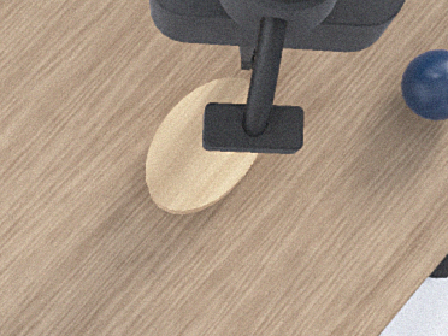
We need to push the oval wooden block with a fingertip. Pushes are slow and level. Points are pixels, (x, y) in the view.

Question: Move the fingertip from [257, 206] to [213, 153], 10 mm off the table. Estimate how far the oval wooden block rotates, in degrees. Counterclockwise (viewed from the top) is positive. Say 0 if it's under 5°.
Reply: 0
